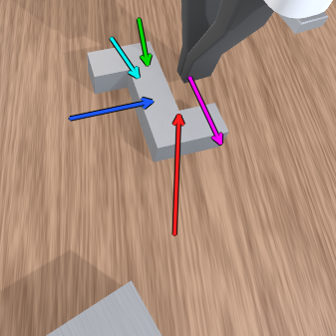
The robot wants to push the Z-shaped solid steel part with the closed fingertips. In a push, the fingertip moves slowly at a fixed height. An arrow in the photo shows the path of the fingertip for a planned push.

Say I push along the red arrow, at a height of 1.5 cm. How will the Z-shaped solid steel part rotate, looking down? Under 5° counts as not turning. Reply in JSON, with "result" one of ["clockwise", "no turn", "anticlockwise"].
{"result": "anticlockwise"}
